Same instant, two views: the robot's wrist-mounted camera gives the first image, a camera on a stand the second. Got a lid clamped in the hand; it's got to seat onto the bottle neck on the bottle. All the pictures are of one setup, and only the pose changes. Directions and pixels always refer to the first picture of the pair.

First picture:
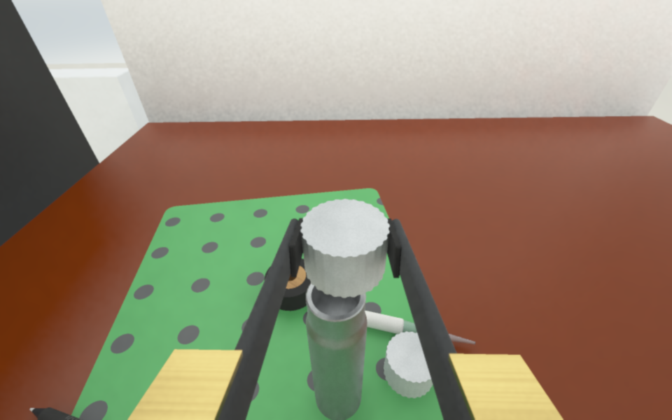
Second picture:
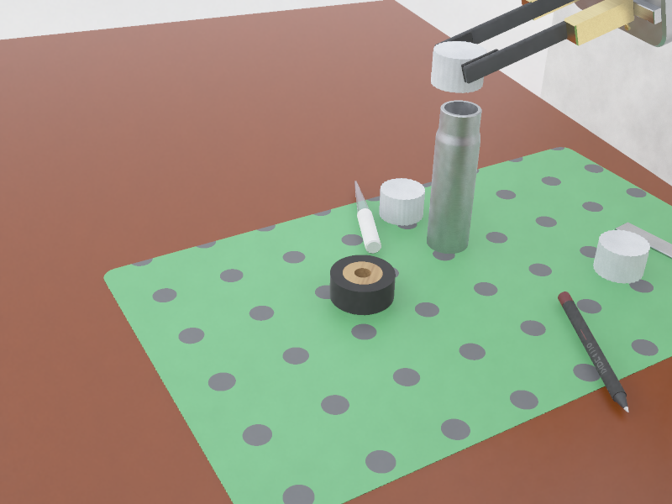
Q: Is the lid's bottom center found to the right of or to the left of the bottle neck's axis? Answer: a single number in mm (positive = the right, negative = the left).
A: 4.3
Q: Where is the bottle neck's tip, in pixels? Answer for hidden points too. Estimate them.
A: (335, 294)
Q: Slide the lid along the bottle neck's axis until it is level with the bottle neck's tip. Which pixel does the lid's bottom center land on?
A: (344, 289)

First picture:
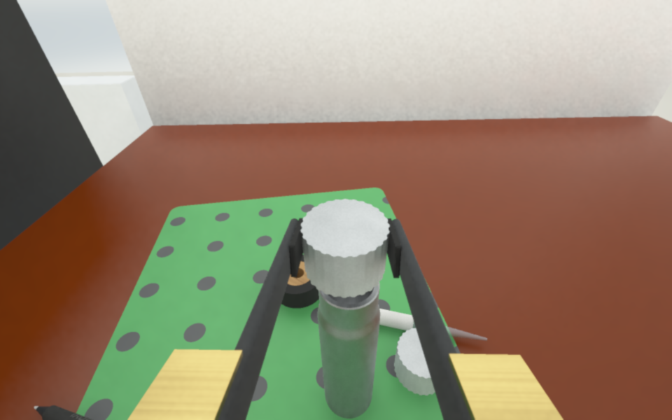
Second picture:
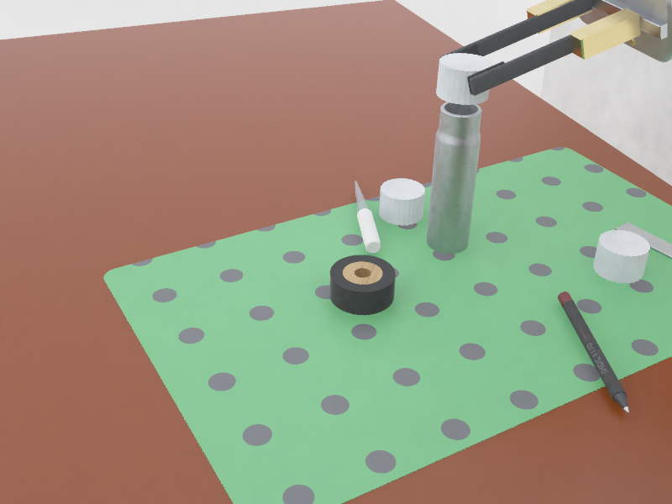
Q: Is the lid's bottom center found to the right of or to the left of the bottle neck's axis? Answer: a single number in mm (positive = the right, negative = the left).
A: -1.8
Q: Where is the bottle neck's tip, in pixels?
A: (348, 282)
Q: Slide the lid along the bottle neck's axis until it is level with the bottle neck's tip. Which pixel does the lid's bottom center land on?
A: (344, 280)

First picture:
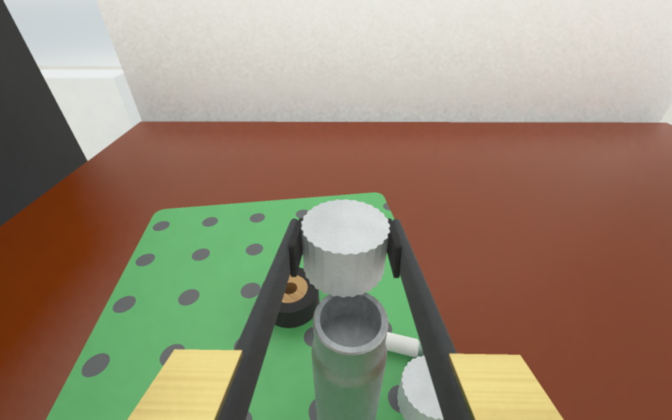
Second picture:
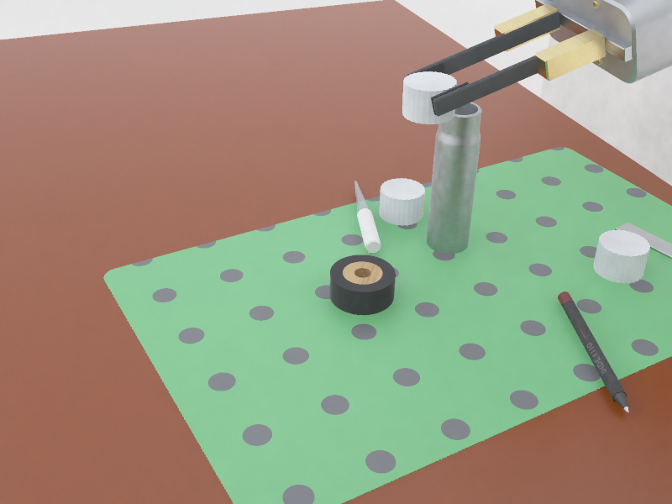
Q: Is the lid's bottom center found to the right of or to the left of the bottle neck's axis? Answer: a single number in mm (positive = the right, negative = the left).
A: -3.5
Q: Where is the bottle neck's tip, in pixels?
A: (350, 318)
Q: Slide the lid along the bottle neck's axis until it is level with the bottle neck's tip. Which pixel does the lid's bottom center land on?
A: (343, 266)
